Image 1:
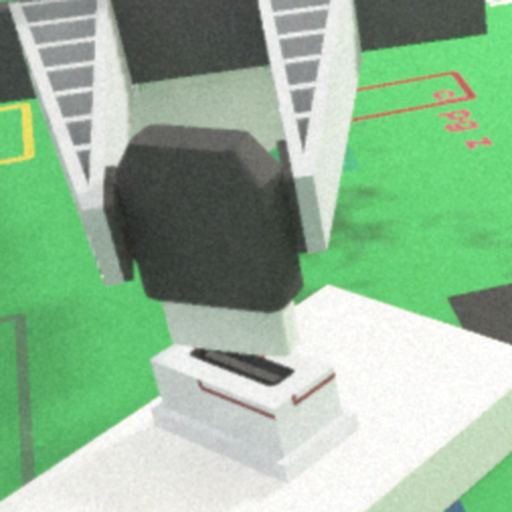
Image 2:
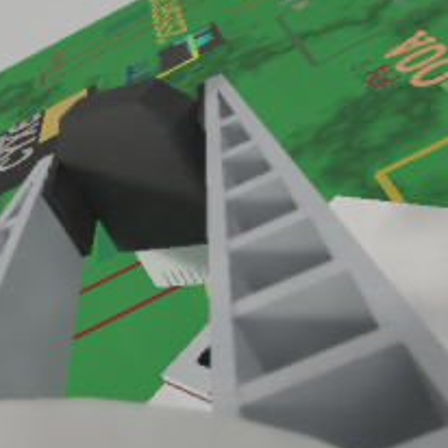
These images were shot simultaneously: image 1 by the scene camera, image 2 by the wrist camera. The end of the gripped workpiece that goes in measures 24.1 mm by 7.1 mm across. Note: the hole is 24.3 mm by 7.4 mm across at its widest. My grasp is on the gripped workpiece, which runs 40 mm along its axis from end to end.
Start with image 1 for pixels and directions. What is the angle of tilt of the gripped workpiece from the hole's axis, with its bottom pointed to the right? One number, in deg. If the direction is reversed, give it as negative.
0
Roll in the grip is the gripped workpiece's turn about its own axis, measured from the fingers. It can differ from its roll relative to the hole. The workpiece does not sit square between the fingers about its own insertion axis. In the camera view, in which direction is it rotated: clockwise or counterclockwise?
Clockwise
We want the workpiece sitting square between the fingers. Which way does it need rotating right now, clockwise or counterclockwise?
It needs rotating counterclockwise, by 29°.
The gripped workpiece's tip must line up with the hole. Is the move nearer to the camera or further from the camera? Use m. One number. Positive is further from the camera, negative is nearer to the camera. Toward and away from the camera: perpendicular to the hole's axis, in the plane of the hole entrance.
0.013
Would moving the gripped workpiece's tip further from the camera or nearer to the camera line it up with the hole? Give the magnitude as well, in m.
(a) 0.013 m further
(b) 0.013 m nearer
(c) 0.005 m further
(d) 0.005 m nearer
a
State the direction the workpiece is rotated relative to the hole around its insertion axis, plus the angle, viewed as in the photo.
counterclockwise, 18°
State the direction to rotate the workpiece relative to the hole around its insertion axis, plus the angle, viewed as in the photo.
clockwise, 18°
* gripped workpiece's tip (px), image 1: x=236, y=341
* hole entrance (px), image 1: x=241, y=362
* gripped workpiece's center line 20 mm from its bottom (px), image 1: x=214, y=244
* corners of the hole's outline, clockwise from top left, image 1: x=185, y=354, x=211, y=337, x=298, y=370, x=272, y=389
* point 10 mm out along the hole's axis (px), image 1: x=231, y=318
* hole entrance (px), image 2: x=247, y=363
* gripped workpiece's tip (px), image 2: x=209, y=271
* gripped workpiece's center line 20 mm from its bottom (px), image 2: x=160, y=188
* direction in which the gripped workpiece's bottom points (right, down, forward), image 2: [0.46, 0.83, 0.32]
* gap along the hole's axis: 0.013 m
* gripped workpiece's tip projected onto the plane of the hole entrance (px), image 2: x=238, y=320
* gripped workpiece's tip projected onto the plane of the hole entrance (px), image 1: x=249, y=397
